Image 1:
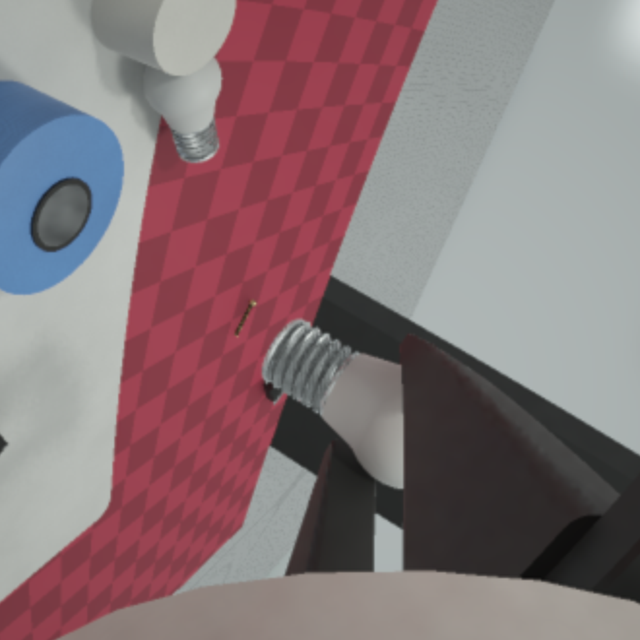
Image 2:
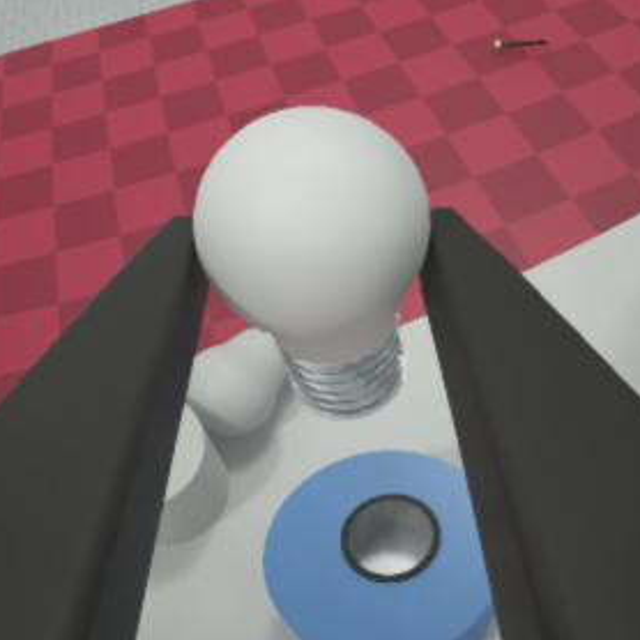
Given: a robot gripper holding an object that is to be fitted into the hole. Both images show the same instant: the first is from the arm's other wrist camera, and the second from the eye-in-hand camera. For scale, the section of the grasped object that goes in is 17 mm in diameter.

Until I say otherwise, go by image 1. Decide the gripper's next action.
It's lined up and straight, so guide it straight in.
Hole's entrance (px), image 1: [63, 215]
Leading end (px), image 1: [281, 348]
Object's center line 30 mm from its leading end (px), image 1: [393, 416]
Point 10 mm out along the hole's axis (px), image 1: [86, 230]
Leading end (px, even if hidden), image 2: [348, 373]
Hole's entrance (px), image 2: [390, 536]
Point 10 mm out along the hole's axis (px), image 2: [386, 522]
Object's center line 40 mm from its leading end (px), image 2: [304, 192]
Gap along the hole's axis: 75.4 mm
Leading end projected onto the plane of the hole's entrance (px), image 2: [389, 536]
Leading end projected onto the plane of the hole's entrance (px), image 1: [64, 215]
